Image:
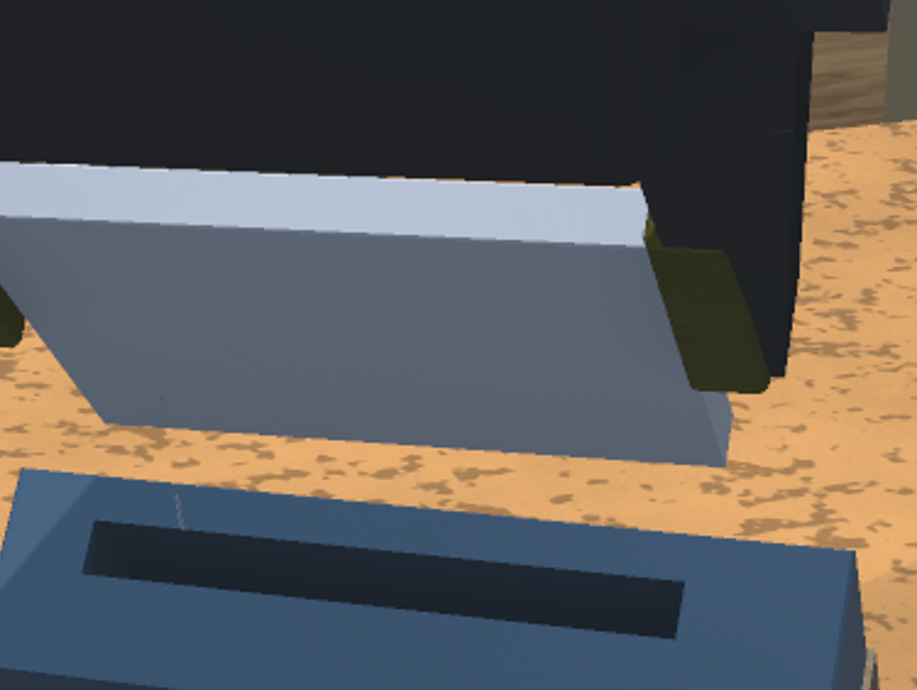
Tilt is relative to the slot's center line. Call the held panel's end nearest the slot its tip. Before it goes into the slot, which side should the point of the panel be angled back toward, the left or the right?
It should be angled back toward the left.

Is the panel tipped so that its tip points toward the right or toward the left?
Its tip points toward the right.

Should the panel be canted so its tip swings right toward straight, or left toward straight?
Left

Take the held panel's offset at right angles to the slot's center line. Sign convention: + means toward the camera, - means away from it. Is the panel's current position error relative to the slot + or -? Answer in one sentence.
The error is -.

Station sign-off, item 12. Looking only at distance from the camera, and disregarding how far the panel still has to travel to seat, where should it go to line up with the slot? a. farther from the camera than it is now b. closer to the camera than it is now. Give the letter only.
b

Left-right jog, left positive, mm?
9.2 mm
